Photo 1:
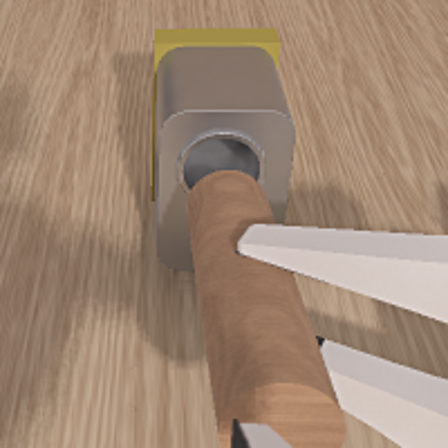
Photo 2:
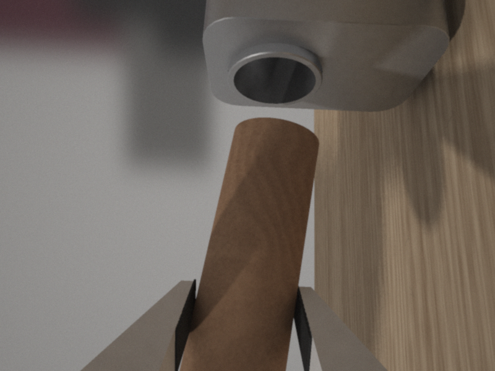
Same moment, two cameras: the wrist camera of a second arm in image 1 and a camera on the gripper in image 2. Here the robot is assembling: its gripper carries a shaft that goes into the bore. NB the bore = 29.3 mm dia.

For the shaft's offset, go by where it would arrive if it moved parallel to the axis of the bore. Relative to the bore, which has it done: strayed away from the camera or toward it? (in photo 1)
away
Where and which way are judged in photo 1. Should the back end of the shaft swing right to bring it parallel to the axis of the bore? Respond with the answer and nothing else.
No
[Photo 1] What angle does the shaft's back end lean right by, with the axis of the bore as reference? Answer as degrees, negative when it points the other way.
+2
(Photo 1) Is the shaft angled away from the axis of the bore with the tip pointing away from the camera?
Yes
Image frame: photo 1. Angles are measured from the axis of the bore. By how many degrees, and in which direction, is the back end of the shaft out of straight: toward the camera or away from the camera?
8°, toward the camera
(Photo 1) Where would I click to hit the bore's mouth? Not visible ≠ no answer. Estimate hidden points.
[221, 171]
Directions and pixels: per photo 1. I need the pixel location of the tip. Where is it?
[226, 206]
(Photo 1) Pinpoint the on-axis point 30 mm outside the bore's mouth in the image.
[228, 216]
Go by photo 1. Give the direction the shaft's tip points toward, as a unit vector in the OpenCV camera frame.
[0.08, -0.43, 0.90]
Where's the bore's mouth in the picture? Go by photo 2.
[274, 82]
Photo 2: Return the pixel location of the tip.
[276, 139]
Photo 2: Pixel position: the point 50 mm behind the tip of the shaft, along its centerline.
[248, 289]
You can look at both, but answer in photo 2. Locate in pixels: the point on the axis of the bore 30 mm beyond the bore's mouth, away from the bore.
[271, 161]
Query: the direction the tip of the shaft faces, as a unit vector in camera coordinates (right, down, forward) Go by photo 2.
[0.19, -0.93, 0.30]
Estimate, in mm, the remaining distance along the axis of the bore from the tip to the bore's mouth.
22.0 mm
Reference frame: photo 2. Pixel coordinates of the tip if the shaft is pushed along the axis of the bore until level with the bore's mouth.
[277, 82]
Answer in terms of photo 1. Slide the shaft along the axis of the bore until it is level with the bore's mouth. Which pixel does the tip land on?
[221, 173]
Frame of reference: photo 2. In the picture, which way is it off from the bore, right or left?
right
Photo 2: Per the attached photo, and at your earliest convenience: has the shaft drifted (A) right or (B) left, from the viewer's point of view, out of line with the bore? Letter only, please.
A
